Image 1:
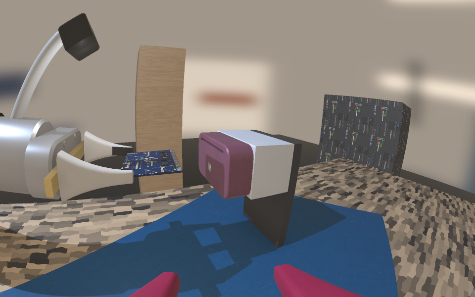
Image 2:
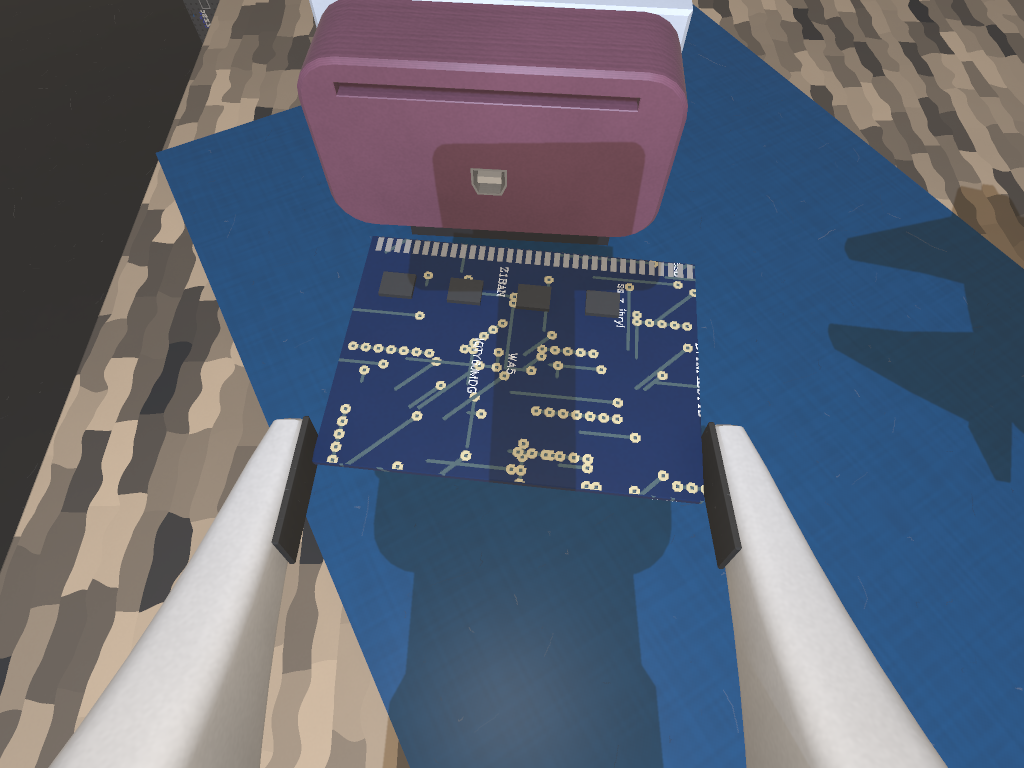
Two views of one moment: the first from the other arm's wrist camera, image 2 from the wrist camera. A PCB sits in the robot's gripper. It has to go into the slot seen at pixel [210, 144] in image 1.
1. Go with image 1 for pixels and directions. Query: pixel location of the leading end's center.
[177, 158]

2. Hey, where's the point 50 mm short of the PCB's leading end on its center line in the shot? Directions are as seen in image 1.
[125, 163]

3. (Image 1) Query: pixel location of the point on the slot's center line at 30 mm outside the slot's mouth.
[182, 145]

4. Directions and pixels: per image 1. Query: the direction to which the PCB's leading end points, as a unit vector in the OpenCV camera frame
[0.91, -0.08, 0.40]

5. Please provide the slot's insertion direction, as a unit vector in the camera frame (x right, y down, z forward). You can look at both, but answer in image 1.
[0.89, -0.05, 0.45]

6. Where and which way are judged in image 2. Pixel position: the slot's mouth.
[486, 97]

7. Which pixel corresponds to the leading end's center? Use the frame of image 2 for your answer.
[532, 251]

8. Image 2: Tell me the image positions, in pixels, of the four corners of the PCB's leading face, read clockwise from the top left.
[379, 235], [688, 263], [686, 267], [380, 240]

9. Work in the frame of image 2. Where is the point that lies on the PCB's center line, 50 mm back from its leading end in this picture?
[506, 474]

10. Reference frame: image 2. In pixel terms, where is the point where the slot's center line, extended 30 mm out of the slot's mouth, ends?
[473, 189]

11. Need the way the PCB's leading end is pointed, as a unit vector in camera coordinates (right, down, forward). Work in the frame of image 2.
[0.10, -0.89, 0.45]

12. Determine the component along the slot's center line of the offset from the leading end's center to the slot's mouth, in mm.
38 mm

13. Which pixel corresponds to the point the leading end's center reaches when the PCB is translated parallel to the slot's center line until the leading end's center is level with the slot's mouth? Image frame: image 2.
[539, 134]

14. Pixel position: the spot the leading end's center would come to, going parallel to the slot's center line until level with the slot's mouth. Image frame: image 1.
[214, 156]

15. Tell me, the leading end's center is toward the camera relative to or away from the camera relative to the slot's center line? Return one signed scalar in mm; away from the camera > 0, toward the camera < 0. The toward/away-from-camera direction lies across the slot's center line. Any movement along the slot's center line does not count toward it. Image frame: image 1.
-10

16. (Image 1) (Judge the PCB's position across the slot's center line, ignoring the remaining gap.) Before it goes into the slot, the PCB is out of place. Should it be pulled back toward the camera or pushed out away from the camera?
Pushed out

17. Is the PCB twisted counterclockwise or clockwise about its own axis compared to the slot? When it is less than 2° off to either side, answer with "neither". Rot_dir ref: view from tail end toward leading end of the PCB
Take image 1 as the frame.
neither

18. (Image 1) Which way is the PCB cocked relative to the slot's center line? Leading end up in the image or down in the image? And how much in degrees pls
up, 1°

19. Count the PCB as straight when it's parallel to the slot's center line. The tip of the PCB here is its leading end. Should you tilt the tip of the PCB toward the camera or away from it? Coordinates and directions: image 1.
away

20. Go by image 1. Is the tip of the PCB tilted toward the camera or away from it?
toward

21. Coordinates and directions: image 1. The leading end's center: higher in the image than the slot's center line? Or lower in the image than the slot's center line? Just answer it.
lower

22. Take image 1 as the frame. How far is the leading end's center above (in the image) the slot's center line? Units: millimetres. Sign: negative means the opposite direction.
-12

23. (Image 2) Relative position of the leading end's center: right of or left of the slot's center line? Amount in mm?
right, 13 mm

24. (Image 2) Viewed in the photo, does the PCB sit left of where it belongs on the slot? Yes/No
No

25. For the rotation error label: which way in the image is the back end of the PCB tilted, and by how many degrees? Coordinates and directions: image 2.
Left, 2°

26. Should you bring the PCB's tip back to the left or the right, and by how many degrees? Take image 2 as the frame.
The left, 2°
